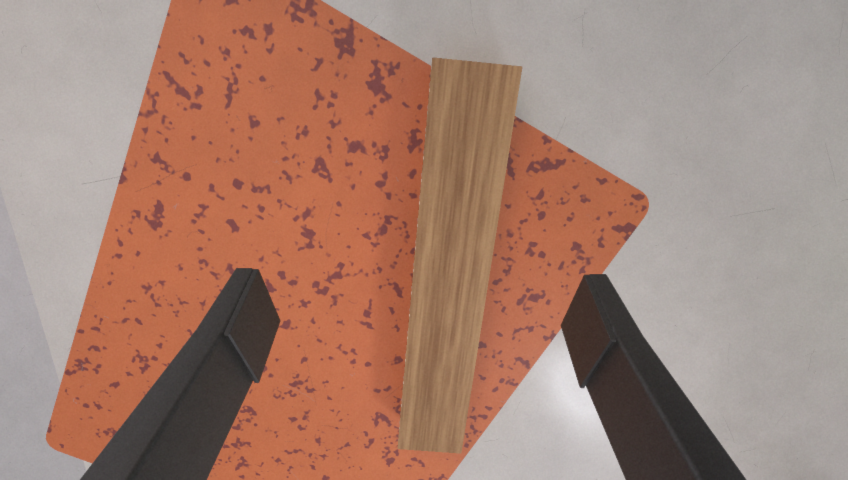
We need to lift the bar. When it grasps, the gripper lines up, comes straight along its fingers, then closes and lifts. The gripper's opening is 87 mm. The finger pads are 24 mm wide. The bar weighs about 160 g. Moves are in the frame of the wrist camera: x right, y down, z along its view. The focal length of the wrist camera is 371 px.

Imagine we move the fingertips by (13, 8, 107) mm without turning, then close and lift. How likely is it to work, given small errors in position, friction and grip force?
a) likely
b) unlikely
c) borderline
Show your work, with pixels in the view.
Open fingertips: (370, 281) and (520, 284)
Their height above the table: 21 mm
Way in: clear.
The fingers overlap it by 11 mm from their tips.
Width at the pads: 43 mm
Once gripped, the pads press on it about 5° from head-on.
Weight: about 160 g
Center of mass: (447, 280)
The pads can hold that.
Answer: a
